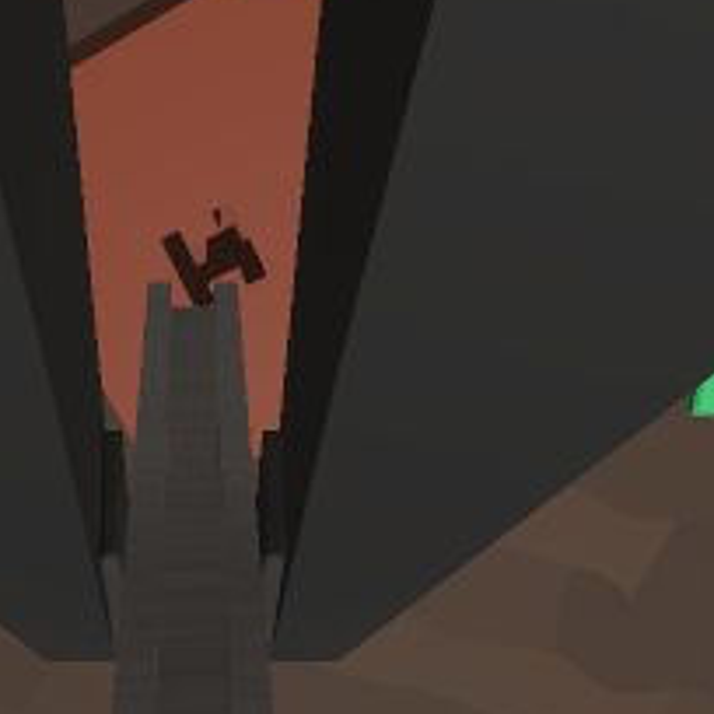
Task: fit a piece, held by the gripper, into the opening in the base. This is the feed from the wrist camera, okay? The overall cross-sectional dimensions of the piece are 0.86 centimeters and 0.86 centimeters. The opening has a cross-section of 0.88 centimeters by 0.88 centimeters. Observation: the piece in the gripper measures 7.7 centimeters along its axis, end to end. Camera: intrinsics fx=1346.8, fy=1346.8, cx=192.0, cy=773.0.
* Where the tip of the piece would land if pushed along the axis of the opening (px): (192, 260)
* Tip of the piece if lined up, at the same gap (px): (216, 323)

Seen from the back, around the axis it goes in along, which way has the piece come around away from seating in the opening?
Clockwise

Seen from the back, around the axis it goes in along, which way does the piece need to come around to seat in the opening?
Counterclockwise
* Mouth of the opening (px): (214, 257)

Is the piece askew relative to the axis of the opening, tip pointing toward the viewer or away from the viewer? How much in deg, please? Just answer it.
0°
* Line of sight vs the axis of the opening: 16°
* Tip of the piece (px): (192, 326)
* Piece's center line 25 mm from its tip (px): (192, 429)
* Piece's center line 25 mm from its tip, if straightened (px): (192, 429)
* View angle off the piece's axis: 19°

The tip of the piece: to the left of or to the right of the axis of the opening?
Left

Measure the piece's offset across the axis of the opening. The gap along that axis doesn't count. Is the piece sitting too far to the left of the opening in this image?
Yes
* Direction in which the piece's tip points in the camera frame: [0.00, -0.61, 0.80]
